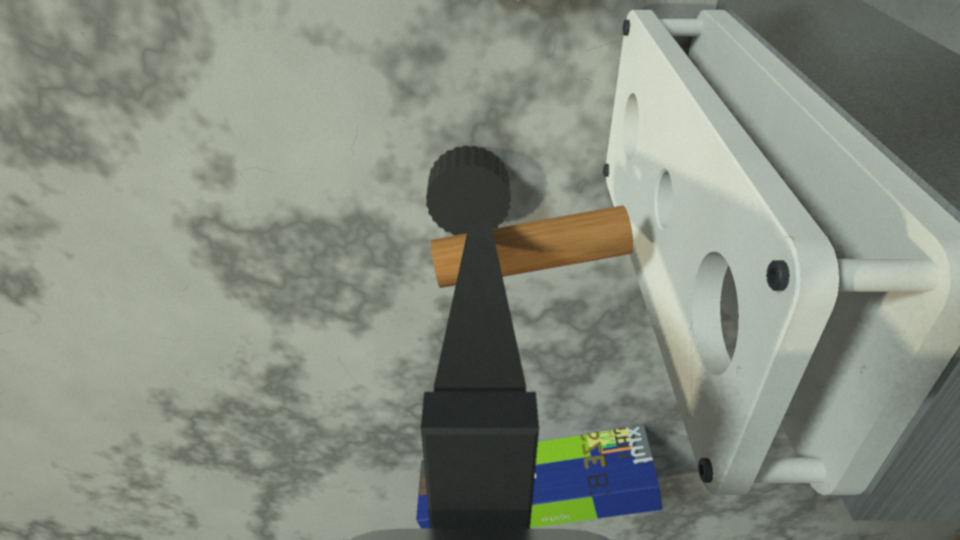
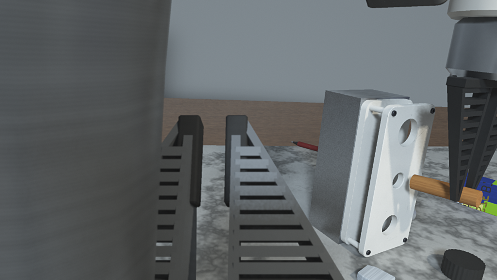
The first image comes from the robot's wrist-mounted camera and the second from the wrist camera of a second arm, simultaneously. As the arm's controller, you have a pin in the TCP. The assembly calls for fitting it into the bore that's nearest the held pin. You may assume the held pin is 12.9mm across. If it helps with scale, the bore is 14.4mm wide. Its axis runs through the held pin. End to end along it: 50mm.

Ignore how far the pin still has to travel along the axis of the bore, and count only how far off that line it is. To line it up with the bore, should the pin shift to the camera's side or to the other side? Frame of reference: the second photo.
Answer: the camera's side
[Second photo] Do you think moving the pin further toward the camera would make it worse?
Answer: No
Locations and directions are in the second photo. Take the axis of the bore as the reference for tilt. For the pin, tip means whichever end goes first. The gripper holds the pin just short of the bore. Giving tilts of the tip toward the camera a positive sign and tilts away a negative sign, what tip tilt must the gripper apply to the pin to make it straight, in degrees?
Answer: -7°
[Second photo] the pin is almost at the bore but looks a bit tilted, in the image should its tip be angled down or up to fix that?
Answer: its tip should be angled up.
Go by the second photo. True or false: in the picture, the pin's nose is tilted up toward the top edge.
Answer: False
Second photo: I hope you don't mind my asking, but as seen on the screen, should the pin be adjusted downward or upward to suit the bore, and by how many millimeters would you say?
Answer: Downward, 4.4 mm
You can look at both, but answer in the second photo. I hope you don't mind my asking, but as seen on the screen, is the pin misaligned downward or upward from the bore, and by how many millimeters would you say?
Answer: Upward, 4.4 mm
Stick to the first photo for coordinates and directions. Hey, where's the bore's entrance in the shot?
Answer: (663, 199)
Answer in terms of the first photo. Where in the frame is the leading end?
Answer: (626, 229)
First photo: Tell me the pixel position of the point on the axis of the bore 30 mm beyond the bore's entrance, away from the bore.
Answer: (544, 199)
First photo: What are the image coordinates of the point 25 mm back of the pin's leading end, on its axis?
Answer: (531, 246)
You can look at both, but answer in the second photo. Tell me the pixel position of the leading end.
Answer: (413, 181)
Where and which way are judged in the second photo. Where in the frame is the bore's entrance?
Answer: (398, 180)
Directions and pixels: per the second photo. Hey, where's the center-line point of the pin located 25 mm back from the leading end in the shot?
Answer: (443, 189)
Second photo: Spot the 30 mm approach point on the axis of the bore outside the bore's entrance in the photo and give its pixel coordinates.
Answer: (430, 194)
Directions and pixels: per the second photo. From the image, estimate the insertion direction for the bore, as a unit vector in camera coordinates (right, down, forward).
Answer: [-0.50, -0.27, 0.82]
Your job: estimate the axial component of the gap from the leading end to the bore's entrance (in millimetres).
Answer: 8.3
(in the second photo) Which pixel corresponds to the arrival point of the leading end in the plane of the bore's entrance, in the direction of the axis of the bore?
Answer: (404, 178)
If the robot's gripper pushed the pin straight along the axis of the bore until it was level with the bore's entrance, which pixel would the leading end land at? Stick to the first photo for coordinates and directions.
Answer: (658, 229)
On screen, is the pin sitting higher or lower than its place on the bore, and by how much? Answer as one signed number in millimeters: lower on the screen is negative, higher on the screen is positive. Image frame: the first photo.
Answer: -7.7 mm
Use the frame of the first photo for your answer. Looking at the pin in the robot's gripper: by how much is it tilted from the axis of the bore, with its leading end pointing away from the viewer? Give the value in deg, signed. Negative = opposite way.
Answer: -1
